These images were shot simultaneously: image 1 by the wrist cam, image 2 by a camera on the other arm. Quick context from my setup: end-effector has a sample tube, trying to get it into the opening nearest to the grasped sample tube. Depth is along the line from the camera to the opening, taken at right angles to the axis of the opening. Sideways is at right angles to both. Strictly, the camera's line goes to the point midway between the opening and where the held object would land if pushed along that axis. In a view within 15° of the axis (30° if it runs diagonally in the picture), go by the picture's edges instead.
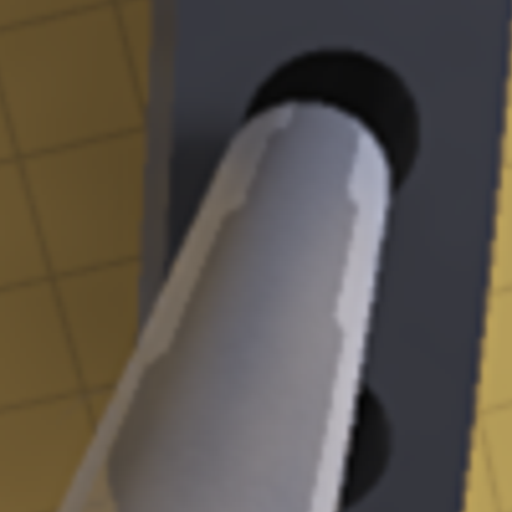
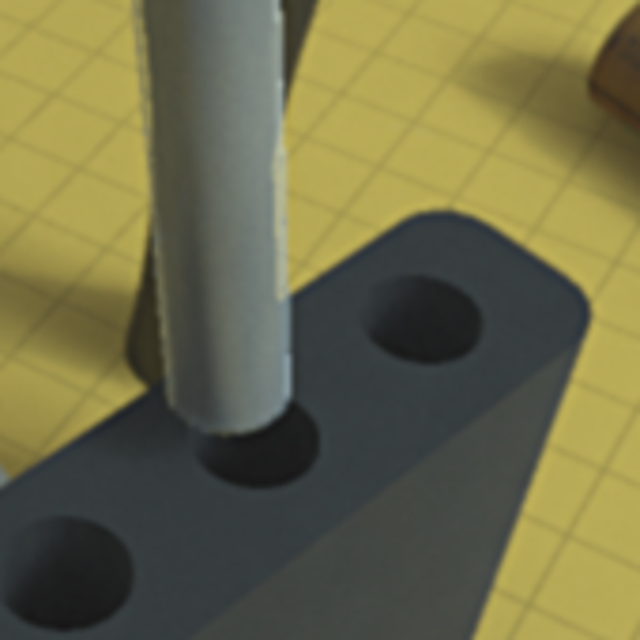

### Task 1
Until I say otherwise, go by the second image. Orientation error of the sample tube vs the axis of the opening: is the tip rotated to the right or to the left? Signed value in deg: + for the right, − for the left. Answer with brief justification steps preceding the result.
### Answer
Tip at (229, 397)
30 mm back along its center line: (215, 169)
If it were straight, that would be at (256, 194)
The difference has a component of 44.5 px to the left
At about 10.11 px/mm, that's 44.5 / 10.11 = 4.4 mm
Its rear end leans asin(4.4 / 30) = 8° that way, so its tip points to the right
=> 8
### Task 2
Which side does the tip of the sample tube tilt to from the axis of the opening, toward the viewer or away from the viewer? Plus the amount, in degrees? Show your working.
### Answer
Tip at (229, 397)
30 mm back along its center line: (215, 169)
If it were straight, that would be at (256, 194)
The difference has a component of 24.1 px away from the viewer
At about 6.71 px/mm, that's 24.1 / 6.71 = 3.6 mm
Its rear end leans asin(3.6 / 30) = 7° that way, so its tip points toward the viewer
=> 7 deg toward
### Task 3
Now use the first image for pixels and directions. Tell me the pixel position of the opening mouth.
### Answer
(331, 135)
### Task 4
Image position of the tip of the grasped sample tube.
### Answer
(305, 180)
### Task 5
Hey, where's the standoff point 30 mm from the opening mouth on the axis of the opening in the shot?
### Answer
(380, 261)
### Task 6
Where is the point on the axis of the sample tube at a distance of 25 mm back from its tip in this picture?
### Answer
(272, 289)
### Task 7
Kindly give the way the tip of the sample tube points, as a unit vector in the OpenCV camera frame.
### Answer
[0.19, -0.16, 0.97]
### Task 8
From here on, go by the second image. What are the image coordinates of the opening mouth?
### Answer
(254, 437)
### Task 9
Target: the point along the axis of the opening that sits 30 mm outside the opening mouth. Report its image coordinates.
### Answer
(283, 245)
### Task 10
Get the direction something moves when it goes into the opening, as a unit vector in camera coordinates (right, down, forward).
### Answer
[-0.02, 0.62, 0.78]
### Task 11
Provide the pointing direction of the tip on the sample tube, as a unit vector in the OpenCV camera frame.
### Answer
[0.11, 0.72, 0.68]
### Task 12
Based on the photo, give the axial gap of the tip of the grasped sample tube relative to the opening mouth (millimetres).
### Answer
6.1
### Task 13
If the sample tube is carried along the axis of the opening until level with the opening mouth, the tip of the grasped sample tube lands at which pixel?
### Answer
(224, 432)
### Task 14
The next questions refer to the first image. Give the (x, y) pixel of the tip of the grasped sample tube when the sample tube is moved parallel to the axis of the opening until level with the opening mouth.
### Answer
(298, 158)
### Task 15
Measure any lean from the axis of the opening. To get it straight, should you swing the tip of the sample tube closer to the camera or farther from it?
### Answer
closer
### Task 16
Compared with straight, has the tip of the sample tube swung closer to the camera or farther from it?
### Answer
farther
